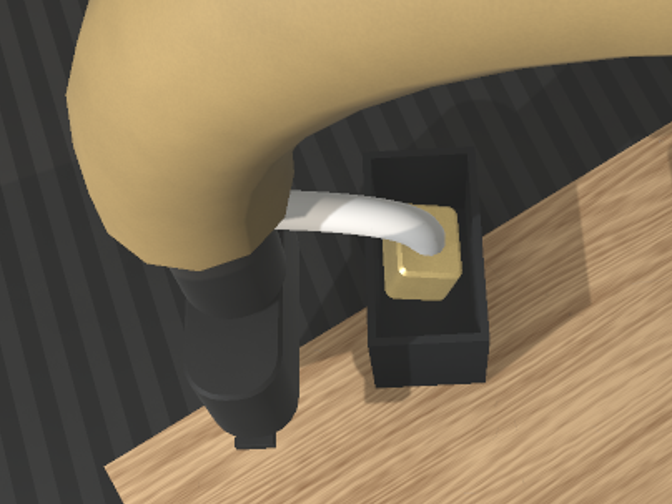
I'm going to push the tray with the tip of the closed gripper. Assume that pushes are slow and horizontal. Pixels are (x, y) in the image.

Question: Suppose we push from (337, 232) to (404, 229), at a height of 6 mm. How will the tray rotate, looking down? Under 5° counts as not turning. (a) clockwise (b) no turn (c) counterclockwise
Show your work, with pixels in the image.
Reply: In the image, it goes mostly right.
The center of mass is at (424, 272). Projected to the push's height, it's at (425, 288).
The push's line passes above the center of mass.
Pushing right, above the center of mass, turns it clockwise.
Answer: a
